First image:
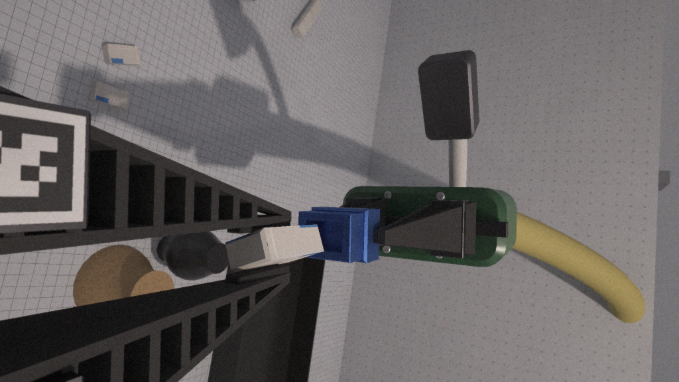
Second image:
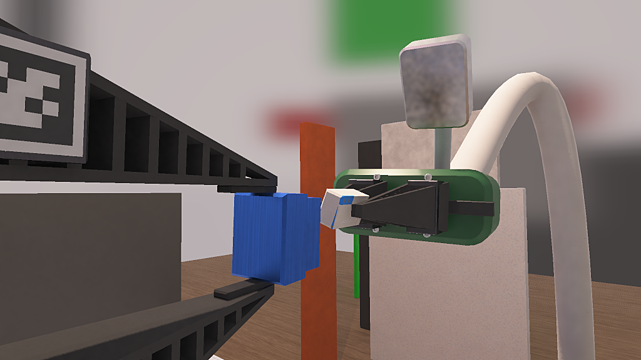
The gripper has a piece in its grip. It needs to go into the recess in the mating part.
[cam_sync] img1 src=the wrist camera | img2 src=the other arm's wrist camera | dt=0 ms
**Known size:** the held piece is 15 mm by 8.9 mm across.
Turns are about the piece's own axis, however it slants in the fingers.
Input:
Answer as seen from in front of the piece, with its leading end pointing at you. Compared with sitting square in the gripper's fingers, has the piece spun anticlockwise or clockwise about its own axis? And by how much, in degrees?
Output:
20° clockwise
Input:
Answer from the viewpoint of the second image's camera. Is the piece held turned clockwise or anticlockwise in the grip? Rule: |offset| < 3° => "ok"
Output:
clockwise
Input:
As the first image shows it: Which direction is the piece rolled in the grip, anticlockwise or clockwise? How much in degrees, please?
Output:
20° anticlockwise
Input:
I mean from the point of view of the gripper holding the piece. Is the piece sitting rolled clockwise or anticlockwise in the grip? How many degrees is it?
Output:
20° anticlockwise
